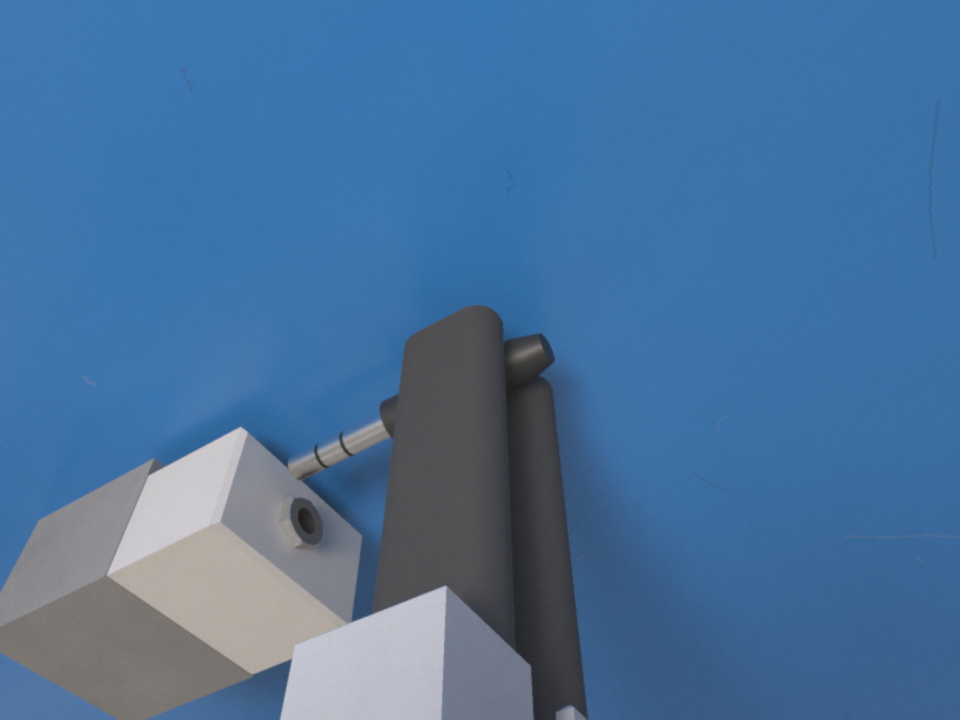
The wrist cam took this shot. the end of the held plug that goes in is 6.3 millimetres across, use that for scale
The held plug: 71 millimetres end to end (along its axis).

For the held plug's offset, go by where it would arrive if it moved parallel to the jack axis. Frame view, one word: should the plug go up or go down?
down

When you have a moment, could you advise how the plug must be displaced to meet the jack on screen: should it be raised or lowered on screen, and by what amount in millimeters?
Lowered, 12.7 mm

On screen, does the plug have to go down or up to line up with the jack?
Down
